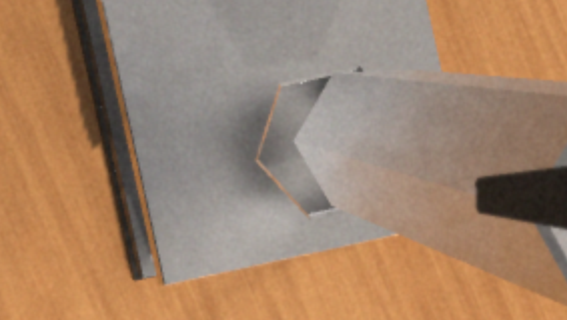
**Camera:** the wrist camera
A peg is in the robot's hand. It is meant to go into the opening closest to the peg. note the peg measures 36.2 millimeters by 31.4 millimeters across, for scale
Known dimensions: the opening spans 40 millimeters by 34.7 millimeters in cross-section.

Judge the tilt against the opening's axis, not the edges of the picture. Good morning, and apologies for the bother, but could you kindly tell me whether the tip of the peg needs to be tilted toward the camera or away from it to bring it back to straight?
Toward
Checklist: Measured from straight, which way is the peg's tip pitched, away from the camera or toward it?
The tip is pitched 2° away from the camera.
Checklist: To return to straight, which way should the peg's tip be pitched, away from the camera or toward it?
The tip should be pitched 2° toward the camera.
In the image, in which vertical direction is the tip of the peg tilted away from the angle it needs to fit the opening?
Up
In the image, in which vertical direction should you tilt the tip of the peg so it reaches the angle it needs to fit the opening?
Down
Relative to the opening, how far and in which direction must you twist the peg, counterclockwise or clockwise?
Twist it 10° counterclockwise.
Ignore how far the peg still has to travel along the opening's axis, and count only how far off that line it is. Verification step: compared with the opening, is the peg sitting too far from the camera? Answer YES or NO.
NO
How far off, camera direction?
2.8 mm too close to the camera.
